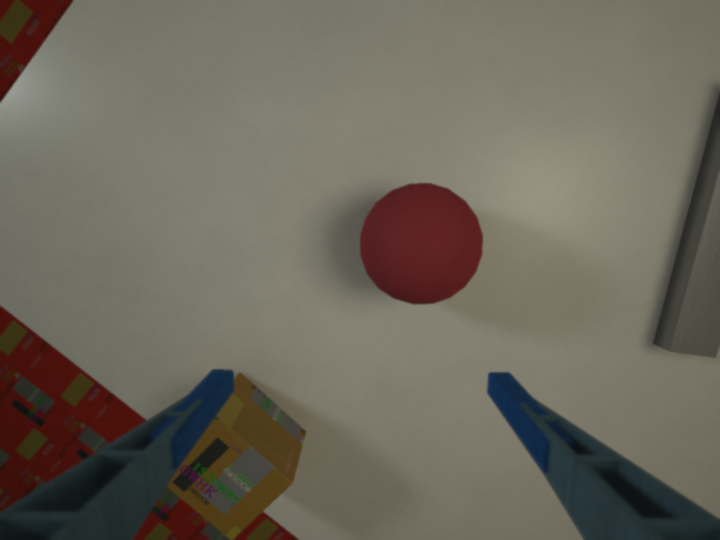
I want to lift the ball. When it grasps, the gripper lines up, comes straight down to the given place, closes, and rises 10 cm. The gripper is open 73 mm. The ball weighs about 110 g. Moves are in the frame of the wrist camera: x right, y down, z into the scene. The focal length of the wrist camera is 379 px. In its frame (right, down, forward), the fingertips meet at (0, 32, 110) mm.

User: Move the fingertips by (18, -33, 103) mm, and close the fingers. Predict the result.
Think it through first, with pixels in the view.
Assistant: Open fingertips: (326, 267) and (456, 268)
Their height above the table: 49 mm
Way in: a finger hits the ball at (464, 267).
Answer: A finger hits the ball on the way in.

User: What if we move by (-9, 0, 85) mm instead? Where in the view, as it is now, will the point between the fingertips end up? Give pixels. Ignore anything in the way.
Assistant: (342, 332)

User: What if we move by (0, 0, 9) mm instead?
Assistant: (360, 373)
